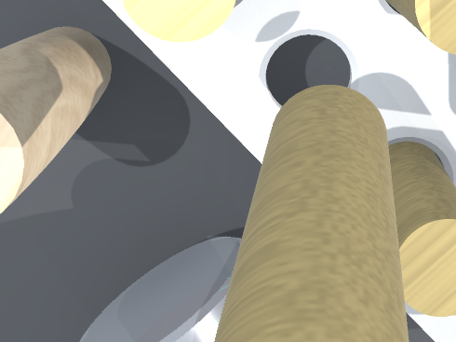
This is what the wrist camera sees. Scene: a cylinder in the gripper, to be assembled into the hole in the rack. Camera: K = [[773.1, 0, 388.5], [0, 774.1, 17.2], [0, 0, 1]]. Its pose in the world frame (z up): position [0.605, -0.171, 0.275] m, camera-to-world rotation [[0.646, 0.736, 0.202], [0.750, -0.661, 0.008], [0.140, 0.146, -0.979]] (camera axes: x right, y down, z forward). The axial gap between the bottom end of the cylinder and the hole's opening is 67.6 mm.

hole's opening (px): [309, 78]
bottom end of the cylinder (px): [329, 140]
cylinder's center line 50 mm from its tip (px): [318, 276]
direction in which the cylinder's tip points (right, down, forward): [-0.04, -0.25, 0.97]
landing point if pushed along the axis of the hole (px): [314, 70]
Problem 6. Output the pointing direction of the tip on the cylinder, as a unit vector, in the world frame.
[-0.01, 0.14, -0.99]
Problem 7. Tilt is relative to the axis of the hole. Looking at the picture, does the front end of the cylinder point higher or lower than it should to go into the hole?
higher
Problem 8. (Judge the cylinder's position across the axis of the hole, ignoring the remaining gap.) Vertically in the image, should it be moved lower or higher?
Lower
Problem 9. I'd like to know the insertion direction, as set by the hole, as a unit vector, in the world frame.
[0.00, 0.00, -1.00]
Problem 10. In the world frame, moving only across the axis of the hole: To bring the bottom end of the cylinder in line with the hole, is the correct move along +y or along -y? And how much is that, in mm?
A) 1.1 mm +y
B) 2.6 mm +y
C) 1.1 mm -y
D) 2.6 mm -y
D
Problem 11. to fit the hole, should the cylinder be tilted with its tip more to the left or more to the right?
left
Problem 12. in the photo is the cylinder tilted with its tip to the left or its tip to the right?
right
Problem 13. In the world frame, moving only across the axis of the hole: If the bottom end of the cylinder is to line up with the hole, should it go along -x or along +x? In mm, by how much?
+x, 0.7 mm
